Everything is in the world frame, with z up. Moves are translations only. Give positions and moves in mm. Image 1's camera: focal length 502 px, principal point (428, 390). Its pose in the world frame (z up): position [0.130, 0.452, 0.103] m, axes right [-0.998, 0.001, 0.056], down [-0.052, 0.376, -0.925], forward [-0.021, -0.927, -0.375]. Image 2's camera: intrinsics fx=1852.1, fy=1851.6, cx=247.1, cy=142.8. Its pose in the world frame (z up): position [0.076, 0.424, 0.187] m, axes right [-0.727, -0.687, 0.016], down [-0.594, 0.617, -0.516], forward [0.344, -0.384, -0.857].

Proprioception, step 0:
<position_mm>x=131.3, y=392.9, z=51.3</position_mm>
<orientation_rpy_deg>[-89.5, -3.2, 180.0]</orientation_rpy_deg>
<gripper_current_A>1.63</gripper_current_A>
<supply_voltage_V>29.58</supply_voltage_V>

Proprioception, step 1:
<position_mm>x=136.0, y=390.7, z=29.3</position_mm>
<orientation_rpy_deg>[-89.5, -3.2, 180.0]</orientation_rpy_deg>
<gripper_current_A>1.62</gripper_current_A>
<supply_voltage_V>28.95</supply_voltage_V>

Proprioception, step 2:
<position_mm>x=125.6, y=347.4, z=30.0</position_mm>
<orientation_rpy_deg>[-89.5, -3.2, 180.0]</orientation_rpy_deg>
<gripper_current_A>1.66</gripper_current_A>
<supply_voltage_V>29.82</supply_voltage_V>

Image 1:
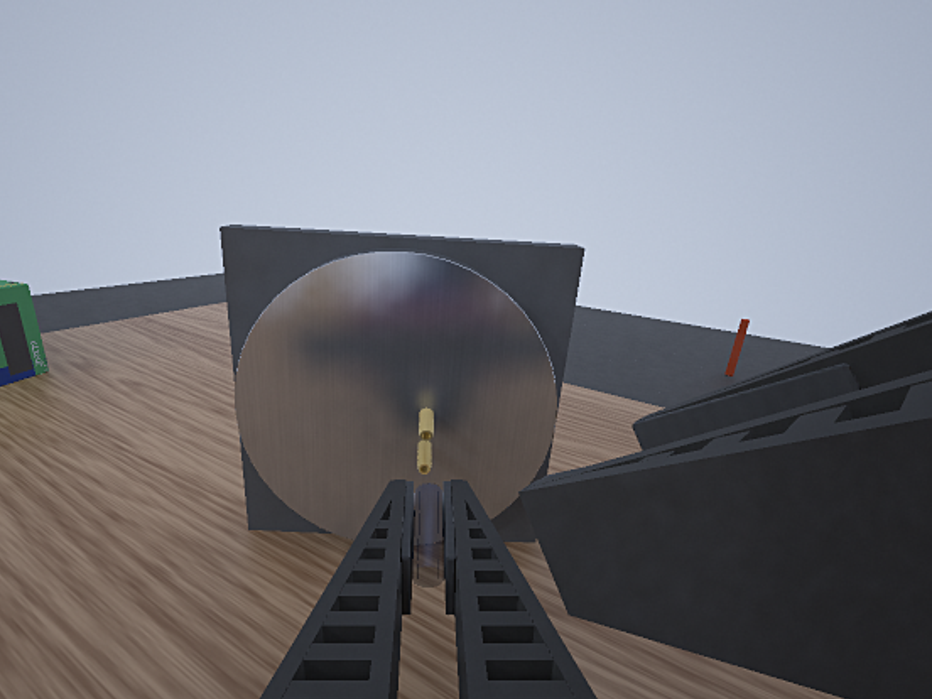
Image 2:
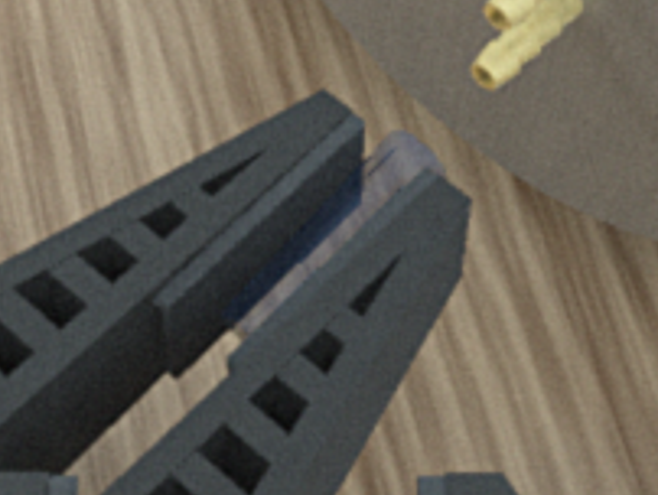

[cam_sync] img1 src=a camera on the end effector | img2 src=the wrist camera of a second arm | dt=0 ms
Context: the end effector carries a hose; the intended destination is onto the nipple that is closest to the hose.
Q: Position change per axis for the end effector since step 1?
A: x=-10.4, y=-43.3, z=0.7
